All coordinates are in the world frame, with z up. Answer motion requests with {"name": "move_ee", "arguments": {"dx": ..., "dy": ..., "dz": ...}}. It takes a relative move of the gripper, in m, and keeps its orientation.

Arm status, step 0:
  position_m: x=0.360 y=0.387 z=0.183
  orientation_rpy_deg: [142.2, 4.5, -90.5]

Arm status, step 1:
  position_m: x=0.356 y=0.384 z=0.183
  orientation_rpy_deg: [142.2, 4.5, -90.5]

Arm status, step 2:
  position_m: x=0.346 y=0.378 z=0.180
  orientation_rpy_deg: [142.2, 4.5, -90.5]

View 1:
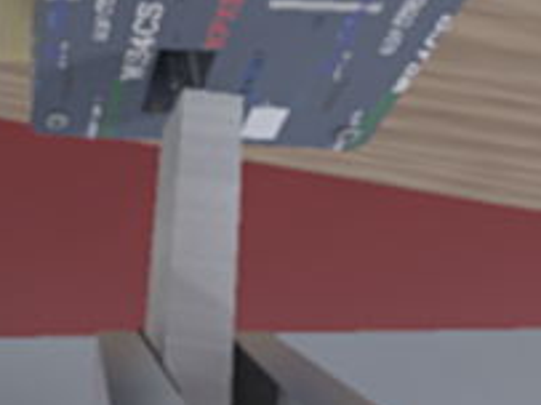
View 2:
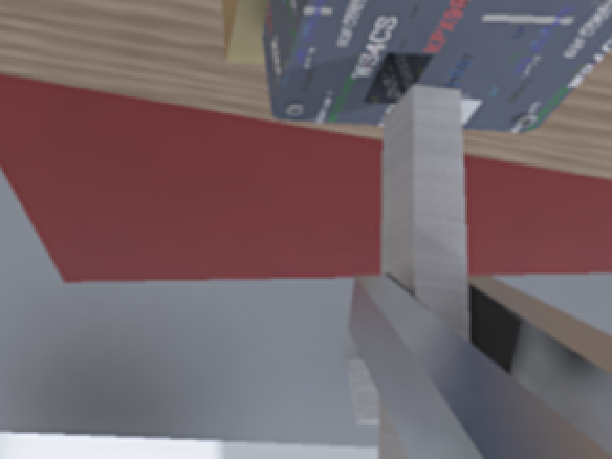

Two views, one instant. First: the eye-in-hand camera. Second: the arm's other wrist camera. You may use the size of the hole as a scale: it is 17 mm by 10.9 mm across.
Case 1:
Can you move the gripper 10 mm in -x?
{"name": "move_ee", "arguments": {"dx": -0.010, "dy": 0.000, "dz": 0.000}}
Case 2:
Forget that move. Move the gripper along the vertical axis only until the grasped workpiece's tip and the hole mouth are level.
{"name": "move_ee", "arguments": {"dx": 0.000, "dy": 0.000, "dz": -0.009}}
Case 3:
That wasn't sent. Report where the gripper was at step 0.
x=0.360 y=0.387 z=0.183
